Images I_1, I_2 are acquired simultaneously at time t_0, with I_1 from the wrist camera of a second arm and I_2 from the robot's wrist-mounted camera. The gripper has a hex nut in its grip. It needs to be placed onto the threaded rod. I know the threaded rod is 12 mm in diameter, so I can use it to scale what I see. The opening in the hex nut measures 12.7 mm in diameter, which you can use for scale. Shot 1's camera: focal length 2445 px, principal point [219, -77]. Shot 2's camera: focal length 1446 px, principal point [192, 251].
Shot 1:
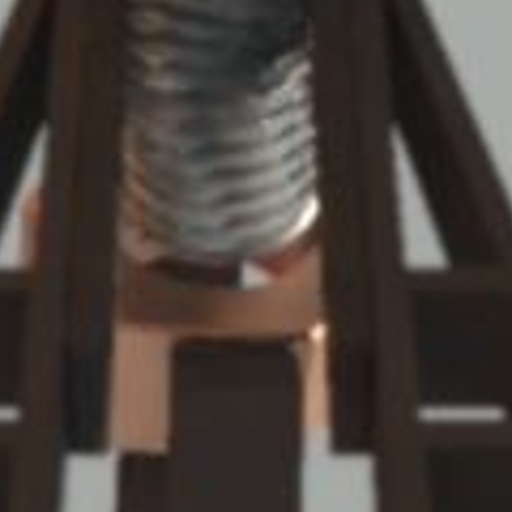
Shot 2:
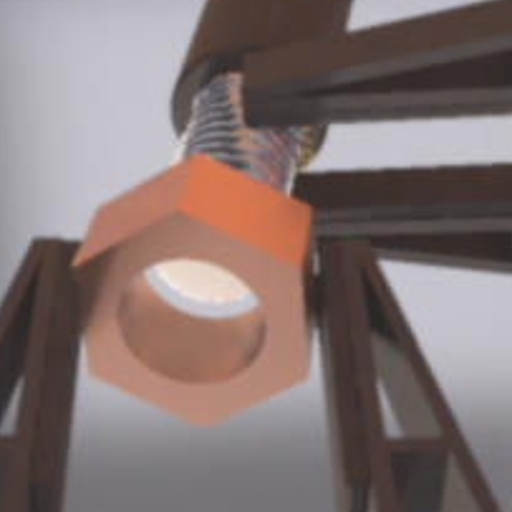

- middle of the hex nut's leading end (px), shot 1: [215, 208]
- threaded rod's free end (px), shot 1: [217, 195]
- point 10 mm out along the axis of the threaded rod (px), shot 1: [217, 311]
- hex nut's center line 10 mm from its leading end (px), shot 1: [200, 326]
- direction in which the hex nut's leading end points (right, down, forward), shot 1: [0.09, -0.78, -0.61]
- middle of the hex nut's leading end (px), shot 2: [208, 259]
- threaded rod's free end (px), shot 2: [210, 253]
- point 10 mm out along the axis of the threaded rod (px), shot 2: [191, 323]
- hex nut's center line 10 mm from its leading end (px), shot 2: [191, 322]
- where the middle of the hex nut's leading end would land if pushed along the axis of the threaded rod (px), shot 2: [210, 252]
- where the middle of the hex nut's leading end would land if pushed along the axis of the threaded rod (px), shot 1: [215, 195]
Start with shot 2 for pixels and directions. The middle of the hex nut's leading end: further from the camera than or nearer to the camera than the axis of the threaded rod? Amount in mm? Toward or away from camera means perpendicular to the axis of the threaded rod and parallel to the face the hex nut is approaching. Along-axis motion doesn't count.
nearer, 0.1 mm
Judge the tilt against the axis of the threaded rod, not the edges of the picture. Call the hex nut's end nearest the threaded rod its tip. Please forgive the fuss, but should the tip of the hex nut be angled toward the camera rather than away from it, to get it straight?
Yes
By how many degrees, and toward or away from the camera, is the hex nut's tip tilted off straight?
5.3 degrees, away from the camera.
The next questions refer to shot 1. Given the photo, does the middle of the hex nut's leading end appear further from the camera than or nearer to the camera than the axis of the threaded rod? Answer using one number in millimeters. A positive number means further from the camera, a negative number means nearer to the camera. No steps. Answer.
0.0
